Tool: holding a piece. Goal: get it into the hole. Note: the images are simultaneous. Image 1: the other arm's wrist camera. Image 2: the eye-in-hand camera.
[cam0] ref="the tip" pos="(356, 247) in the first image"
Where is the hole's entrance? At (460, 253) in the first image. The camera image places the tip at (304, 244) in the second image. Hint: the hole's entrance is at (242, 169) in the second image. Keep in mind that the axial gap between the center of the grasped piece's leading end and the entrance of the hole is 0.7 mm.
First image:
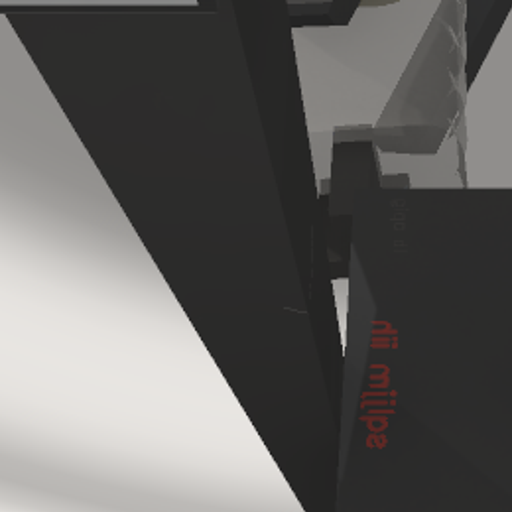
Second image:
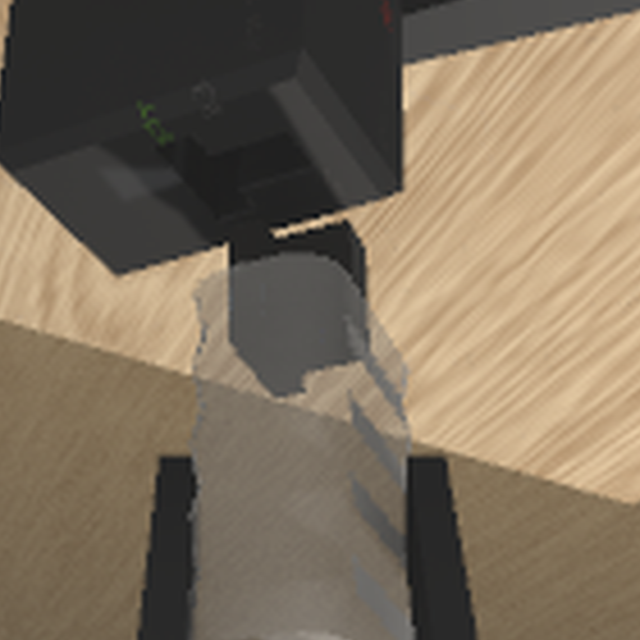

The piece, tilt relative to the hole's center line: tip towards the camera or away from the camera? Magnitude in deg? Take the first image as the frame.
Away, 1°
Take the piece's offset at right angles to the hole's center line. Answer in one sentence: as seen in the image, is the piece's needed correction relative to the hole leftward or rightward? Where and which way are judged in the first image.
Its needed correction is rightward.
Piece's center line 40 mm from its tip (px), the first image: (367, 38)
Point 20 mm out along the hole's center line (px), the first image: (460, 146)
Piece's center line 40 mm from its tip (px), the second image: (308, 568)
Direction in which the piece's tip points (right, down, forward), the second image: [0.00, -0.86, 0.51]
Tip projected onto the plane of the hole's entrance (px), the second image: (304, 239)
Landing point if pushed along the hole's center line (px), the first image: (356, 251)
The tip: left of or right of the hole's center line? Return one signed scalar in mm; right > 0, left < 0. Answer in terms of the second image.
7.0
